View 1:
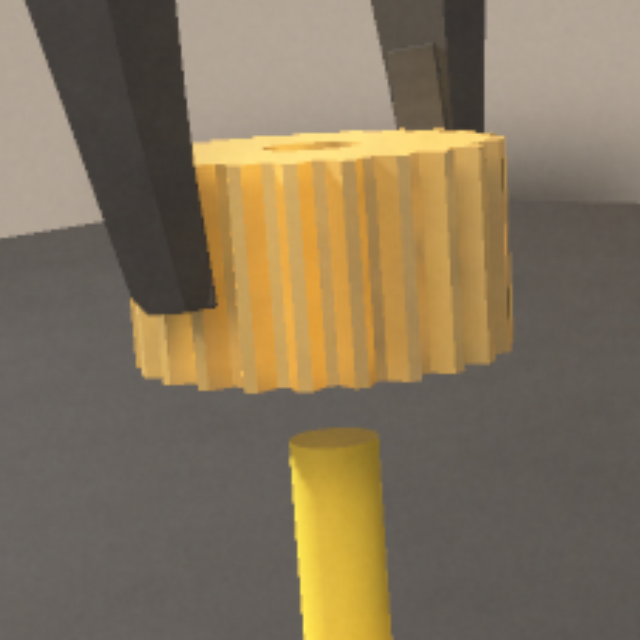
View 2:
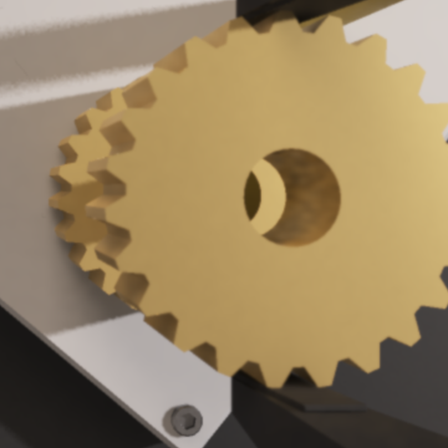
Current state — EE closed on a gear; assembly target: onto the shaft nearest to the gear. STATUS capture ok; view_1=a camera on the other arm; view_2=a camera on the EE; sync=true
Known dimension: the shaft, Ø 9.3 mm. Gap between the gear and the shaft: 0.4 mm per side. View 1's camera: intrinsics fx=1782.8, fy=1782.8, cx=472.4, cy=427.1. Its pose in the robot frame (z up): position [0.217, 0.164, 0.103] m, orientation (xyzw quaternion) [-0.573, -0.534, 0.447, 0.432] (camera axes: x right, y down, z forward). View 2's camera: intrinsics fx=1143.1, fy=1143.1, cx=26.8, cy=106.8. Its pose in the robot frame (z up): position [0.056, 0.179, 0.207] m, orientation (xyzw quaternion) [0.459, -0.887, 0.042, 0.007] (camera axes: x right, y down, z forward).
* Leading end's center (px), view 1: (326, 351)
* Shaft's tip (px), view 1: (333, 437)
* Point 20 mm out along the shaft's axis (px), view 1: (320, 247)
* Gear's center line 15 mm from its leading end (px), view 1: (316, 206)
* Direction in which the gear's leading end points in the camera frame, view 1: [0.05, 0.97, 0.23]
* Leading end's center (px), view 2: (244, 196)
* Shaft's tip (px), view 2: (225, 195)
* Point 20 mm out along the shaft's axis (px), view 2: (266, 196)
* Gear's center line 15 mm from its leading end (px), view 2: (276, 197)
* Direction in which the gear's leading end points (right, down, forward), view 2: [-0.05, 0.07, 1.00]
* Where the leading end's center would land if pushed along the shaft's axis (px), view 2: (227, 195)
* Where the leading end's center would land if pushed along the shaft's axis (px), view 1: (332, 437)
